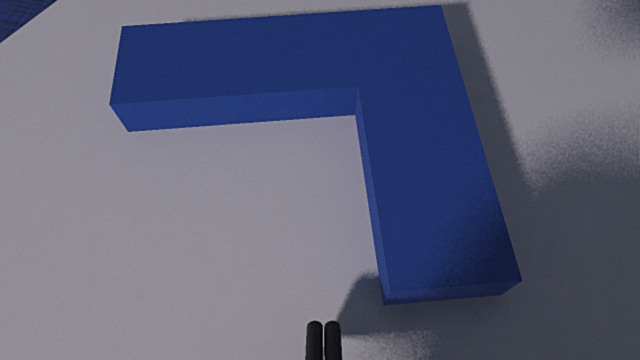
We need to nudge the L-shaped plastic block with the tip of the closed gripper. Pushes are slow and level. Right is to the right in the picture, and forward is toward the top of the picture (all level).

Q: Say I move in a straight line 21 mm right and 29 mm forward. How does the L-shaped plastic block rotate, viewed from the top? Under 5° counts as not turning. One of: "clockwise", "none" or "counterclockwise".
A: counterclockwise
